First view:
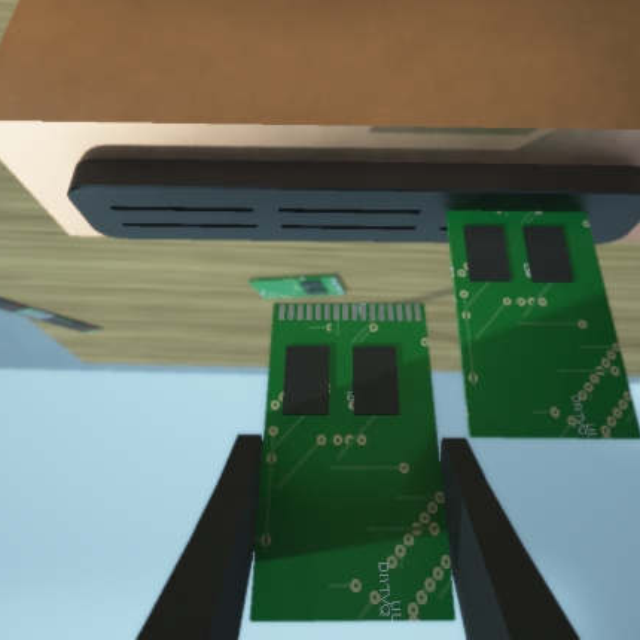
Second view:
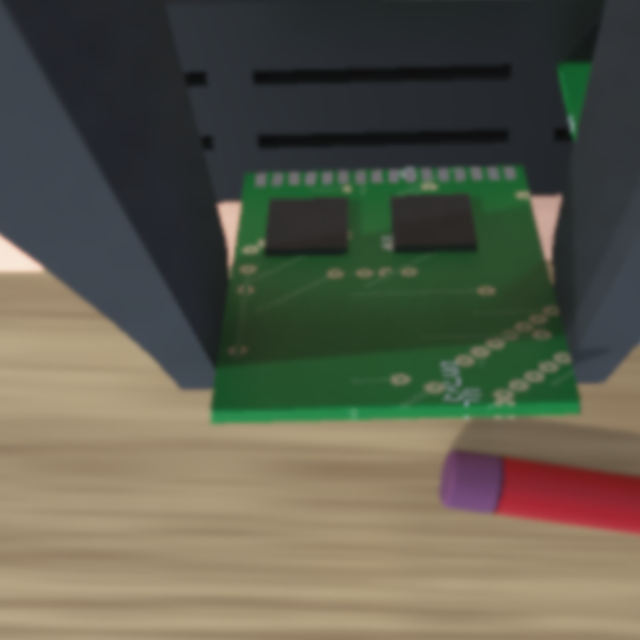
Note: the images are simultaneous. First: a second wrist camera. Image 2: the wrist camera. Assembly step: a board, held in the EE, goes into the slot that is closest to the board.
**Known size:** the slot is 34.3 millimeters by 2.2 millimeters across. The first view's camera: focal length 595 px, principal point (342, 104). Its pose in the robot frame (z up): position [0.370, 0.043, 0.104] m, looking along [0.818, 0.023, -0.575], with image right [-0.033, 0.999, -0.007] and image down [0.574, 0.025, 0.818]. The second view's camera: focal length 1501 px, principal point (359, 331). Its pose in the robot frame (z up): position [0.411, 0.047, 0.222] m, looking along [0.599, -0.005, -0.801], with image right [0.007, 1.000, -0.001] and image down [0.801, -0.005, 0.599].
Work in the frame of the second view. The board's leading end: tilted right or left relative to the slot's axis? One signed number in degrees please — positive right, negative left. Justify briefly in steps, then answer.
Leading end at (383, 175)
50 mm back along its center line: (394, 391)
If it were straight, that would be at (390, 445)
The difference has a component of 5.1 px right
At about 10.61 px/mm, that's 5.1 / 10.61 = 0.5 mm
Its back end leans asin(0.5 / 50) = 1° that way, so its leading end points left
Answer: -1

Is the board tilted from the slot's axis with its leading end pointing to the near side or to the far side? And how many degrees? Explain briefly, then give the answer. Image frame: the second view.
If it were straight, the board would be seen about 31° from end-on
It's seen about 24° from end-on
Its back end leans 31 - 24 = 7° to the near side, so its leading end points to the far side
Answer: 7 degrees to the far side

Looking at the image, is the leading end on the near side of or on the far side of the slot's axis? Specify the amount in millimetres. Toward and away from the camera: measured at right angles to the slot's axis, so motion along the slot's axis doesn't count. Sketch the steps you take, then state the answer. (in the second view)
The second view: leading end at (383, 175), slot at (381, 74)
The first view: leading end at (349, 304), slot at (349, 211)
Let g be the gap along the axis, d the offset away from the second view's camera, and s the offset to the right in the second view
s ≈ -0.1 mm
In the second view it looks 12.1 mm out along the axis: 0.46 g + 0.89 d = 12.1
In the first view it looks 20.6 mm out along the axis: 0.91 g + 0.42 d + 0.01 s = 20.6
Solving: g = 21.5 mm, d = 2.5 mm
Answer: 2.5 mm to the far side
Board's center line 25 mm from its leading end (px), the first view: (350, 427)
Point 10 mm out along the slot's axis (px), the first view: (349, 250)
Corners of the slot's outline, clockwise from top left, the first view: (278, 208), (420, 210), (419, 214), (278, 212)
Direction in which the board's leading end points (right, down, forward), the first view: [0.00, -0.74, 0.67]
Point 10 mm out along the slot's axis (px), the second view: (382, 111)
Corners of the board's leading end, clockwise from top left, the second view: (245, 172), (522, 165), (521, 177), (246, 184)
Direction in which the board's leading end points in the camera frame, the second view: [-0.01, -0.49, 0.87]
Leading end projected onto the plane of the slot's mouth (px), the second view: (381, 92)
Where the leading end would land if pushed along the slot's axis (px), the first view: (349, 215)

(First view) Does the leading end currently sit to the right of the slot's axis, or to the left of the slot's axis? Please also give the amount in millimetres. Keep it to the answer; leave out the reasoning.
0.1 mm left
